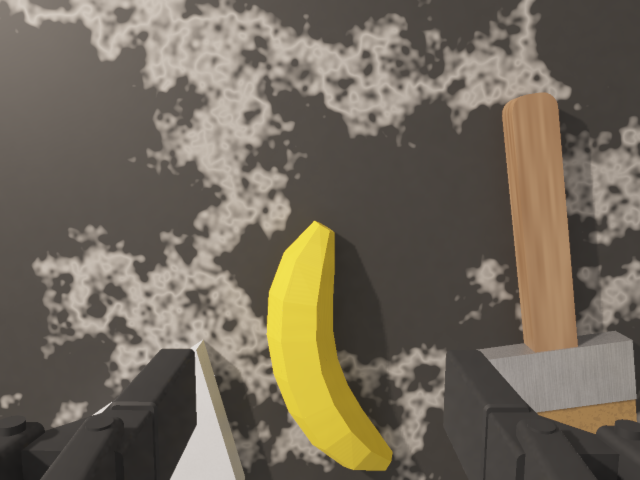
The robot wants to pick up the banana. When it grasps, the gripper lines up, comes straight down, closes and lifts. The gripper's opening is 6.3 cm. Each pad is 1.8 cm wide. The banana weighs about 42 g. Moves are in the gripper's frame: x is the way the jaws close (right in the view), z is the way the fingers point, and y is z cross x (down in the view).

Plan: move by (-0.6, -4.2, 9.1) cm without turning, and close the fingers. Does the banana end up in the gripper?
No

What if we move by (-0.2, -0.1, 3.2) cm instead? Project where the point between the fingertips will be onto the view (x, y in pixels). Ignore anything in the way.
(313, 344)

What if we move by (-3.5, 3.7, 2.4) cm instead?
(207, 472)

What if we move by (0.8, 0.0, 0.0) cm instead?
(353, 389)

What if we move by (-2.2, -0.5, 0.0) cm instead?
(233, 371)
